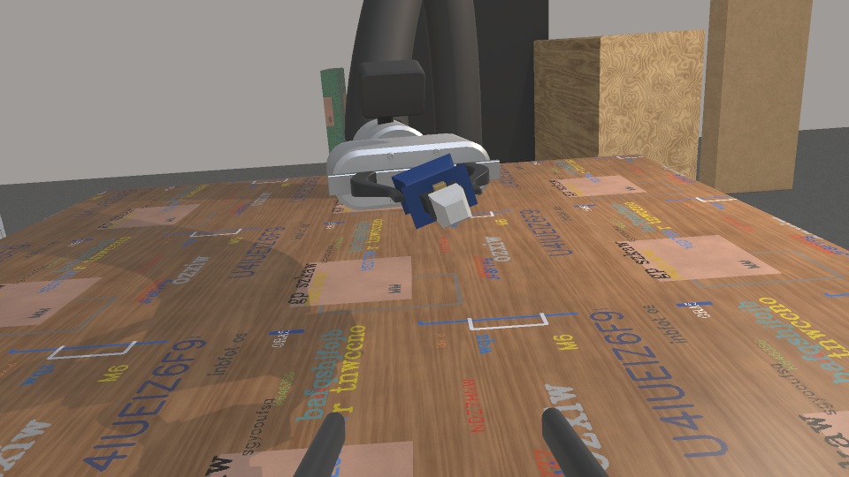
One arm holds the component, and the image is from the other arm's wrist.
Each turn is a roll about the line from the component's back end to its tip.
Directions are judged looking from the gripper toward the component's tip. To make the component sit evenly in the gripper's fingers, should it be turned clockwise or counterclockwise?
counterclockwise
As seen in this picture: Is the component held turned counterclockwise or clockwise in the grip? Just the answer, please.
counterclockwise
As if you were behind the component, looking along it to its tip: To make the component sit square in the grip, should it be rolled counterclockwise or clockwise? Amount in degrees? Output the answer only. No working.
17° counterclockwise
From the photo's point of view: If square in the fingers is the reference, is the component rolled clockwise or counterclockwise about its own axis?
counterclockwise
